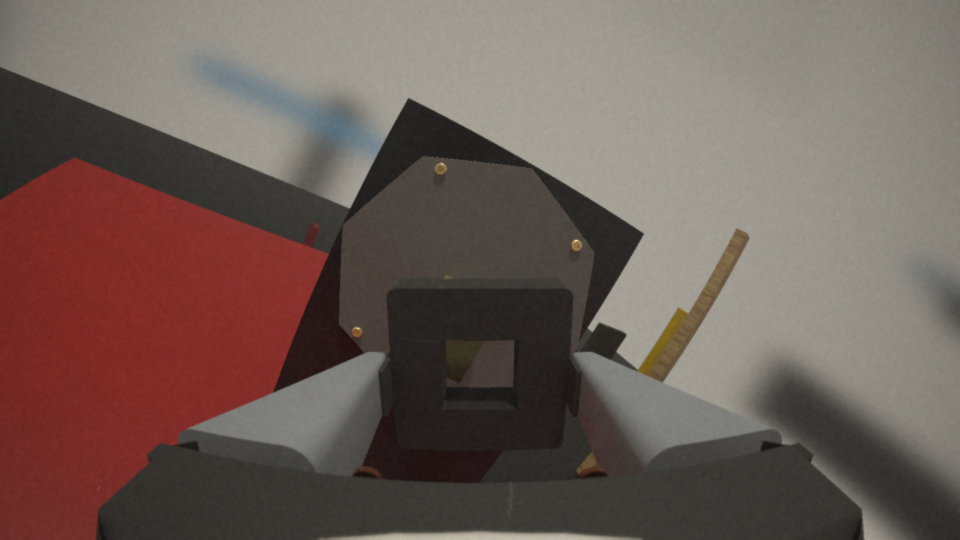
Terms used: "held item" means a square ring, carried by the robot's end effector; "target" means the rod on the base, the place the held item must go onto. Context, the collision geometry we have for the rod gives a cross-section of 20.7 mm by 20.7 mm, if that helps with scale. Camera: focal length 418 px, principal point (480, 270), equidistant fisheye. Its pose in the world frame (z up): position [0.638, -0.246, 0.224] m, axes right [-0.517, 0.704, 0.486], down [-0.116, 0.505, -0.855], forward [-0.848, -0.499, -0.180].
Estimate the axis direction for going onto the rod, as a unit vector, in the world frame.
[-0.80, -0.60, 0.00]
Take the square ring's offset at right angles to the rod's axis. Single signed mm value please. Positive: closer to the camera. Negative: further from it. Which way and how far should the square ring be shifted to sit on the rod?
-2
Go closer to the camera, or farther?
Farther.
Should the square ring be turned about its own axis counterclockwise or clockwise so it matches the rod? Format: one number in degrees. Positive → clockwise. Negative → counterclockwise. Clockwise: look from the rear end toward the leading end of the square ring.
+29
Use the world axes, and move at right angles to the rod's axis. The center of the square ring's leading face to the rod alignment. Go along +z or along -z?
-z
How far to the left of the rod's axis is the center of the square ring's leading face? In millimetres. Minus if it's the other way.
-11
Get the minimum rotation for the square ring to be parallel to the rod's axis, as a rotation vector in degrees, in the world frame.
[-1, 2, 2]
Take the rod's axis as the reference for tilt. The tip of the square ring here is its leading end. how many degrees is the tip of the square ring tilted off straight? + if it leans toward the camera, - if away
-3°
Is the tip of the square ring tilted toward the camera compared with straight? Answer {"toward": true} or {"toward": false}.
{"toward": false}
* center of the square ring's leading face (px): (480, 356)
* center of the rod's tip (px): (447, 348)
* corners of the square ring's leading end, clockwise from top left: (397, 278), (562, 278), (554, 423), (405, 423)
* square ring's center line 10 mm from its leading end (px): (480, 368)
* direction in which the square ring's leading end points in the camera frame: [0.00, -0.16, 0.99]
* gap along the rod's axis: 9 mm
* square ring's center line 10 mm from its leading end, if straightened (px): (480, 369)
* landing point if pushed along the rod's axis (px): (479, 346)
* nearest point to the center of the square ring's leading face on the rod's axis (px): (445, 358)
